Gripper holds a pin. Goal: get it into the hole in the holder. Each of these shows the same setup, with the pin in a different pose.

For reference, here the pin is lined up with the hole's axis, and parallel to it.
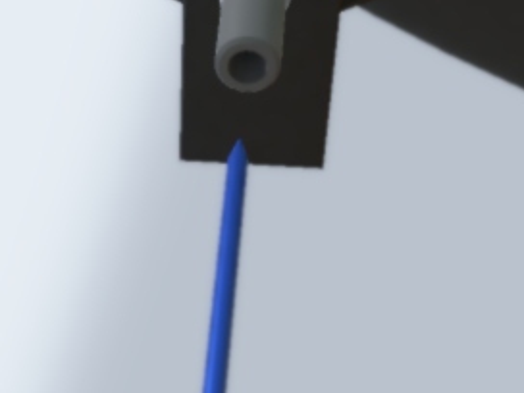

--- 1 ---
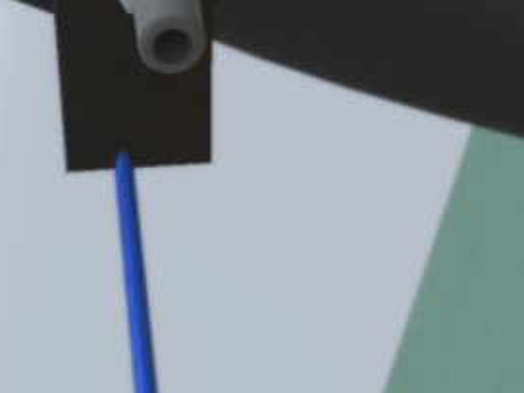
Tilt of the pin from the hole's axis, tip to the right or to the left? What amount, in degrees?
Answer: 0°
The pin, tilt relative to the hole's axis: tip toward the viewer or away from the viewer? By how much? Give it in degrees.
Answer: 0°
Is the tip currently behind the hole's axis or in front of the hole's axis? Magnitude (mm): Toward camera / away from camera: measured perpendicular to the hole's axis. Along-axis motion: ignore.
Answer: 4.3 mm behind
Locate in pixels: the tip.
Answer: (122, 151)
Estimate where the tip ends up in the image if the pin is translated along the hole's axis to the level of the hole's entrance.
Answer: (116, 93)
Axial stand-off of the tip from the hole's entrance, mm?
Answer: 8.3 mm

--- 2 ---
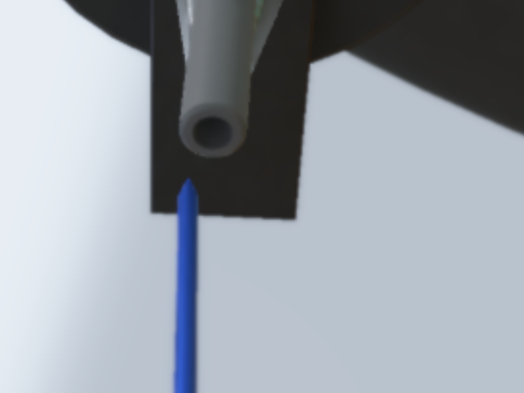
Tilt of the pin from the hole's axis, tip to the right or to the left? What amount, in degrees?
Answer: 3° left
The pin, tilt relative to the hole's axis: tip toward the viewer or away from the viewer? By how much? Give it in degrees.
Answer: 4° away
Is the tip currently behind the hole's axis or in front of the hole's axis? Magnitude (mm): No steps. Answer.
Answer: 3.2 mm behind
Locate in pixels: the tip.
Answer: (188, 179)
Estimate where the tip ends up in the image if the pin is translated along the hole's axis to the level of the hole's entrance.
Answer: (190, 158)
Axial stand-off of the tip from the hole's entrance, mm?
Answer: 2.9 mm

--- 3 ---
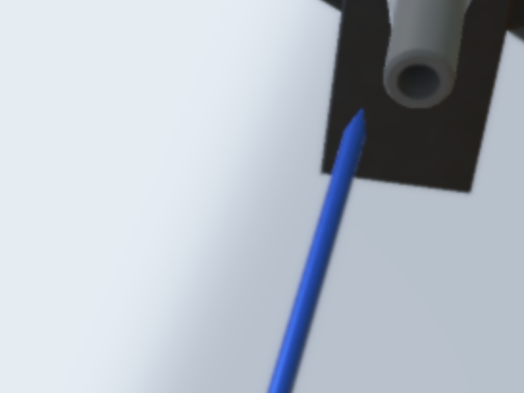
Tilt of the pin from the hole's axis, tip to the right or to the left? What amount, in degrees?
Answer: 4° right
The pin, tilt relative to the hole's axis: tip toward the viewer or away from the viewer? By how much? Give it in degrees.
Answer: 6° toward
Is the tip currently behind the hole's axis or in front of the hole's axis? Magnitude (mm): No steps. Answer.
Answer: 1.0 mm in front
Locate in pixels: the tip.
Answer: (361, 110)
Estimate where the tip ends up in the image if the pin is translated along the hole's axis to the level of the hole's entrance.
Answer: (370, 66)
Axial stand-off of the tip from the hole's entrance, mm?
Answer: 6.0 mm

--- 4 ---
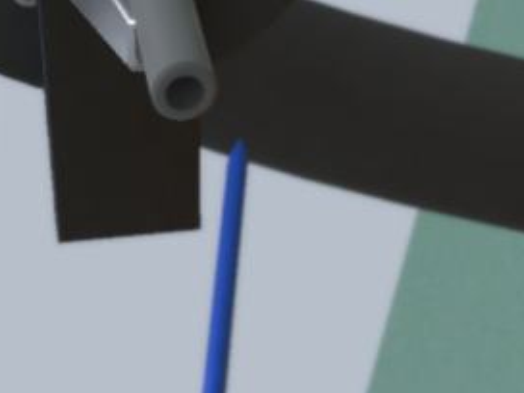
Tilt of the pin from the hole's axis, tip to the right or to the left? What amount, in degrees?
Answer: 14° right
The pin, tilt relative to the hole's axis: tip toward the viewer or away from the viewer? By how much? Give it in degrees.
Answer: 2° toward
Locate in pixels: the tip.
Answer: (239, 140)
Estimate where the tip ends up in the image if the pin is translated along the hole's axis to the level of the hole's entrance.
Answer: (224, 88)
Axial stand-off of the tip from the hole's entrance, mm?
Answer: 8.4 mm

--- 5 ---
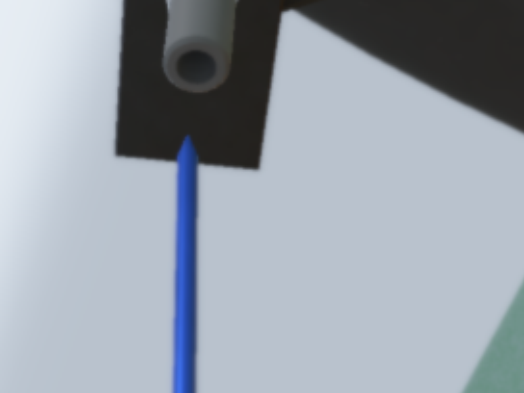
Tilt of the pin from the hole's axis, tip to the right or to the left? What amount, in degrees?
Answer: 4° left
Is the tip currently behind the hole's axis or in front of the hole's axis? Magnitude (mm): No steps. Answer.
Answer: 1.5 mm behind
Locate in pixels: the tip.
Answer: (187, 137)
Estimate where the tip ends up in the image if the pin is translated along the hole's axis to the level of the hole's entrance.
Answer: (194, 80)
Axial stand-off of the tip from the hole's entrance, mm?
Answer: 7.8 mm

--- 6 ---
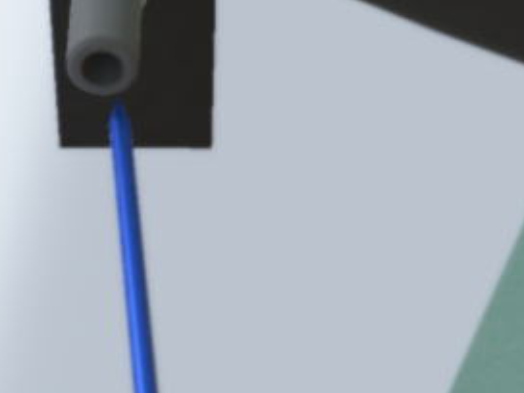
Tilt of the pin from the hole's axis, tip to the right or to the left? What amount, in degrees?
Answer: 6° left
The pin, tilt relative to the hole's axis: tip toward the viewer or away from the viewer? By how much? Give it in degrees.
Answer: 2° toward
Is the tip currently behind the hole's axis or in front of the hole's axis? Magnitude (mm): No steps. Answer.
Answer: 3.1 mm behind
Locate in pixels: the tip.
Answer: (117, 100)
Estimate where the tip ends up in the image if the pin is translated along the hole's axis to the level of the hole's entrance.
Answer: (117, 98)
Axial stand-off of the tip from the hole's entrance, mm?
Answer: 0.2 mm

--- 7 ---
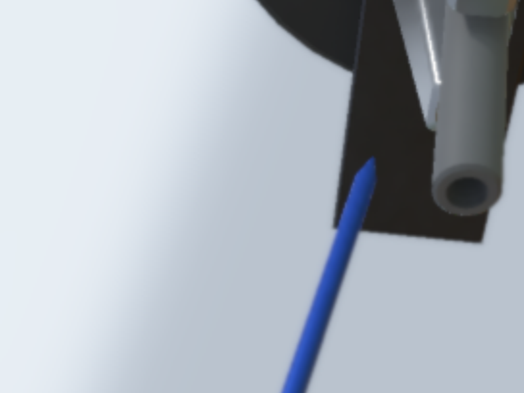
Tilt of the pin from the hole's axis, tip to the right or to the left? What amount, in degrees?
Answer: 8° right
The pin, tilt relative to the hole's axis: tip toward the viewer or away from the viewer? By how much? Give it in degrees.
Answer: 2° away
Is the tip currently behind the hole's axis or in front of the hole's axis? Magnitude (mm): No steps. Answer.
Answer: 3.9 mm in front
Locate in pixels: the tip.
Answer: (372, 158)
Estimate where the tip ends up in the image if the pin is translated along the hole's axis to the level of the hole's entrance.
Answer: (373, 157)
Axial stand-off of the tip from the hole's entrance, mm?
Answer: 0.2 mm
